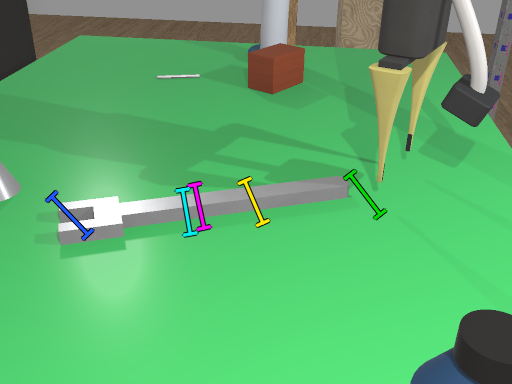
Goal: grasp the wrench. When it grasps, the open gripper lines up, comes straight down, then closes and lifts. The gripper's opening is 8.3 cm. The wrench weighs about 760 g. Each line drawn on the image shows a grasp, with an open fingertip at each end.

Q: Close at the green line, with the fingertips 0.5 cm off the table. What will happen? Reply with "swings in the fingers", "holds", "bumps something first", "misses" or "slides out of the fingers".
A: misses
